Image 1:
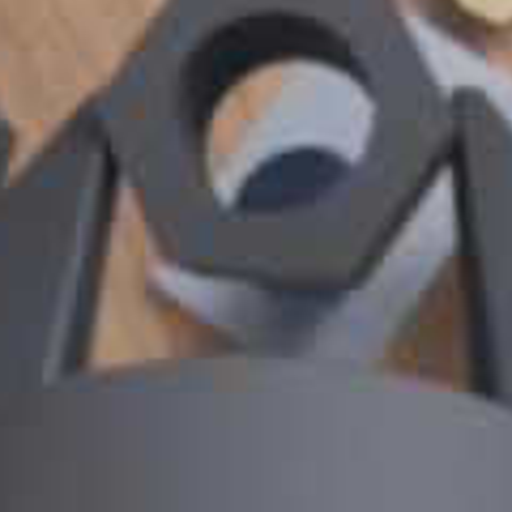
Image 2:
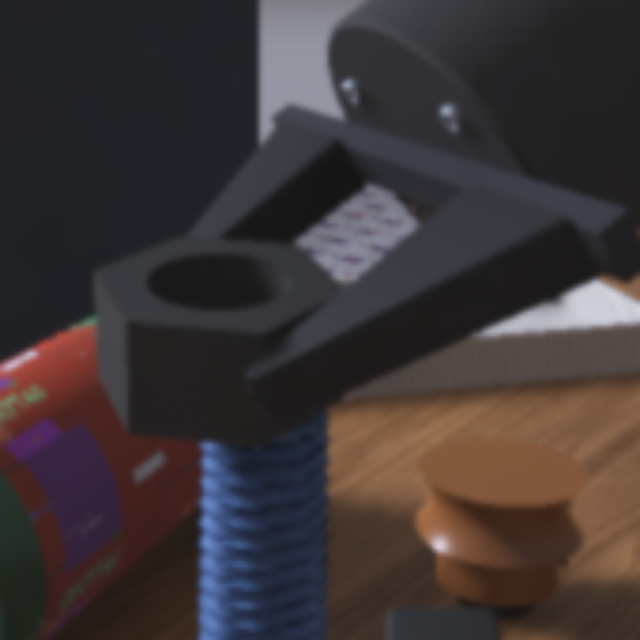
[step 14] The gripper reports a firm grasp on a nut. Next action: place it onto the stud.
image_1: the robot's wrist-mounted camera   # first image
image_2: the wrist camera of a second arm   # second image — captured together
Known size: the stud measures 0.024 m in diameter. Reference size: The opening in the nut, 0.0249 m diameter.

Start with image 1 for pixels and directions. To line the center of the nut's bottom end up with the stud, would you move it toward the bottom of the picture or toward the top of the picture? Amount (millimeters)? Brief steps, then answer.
Lower end at (293, 148), stud at (307, 223)
Gap along the axis ≈ 5.4 mm
Pushed straight on, it lands at (294, 154)
Its miss has a component of 68.8 px toward the top of the picture
Scale that way ≈ 6.86 px/mm
Offset = 68.8 / 6.86 = 10.0 mm
So: down, 10.0 mm
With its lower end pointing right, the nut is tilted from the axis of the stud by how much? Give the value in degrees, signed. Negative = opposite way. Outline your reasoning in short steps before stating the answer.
Lower end at (293, 148)
20 mm back along its center line: (268, 111)
If it were straight, that would be at (285, 119)
The difference has a component of 17.6 px left
At about 8.35 px/mm, that's 17.6 / 8.35 = 2.1 mm
Its back end leans asin(2.1 / 20) = 6° that way, so its lower end points right
So: 6
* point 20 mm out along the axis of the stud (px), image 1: (303, 208)
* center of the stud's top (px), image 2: (265, 405)
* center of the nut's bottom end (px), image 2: (218, 388)
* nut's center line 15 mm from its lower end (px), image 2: (218, 309)
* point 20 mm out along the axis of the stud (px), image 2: (266, 298)
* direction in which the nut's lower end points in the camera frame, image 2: [0.00, 0.95, 0.31]
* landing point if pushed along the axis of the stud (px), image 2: (218, 417)
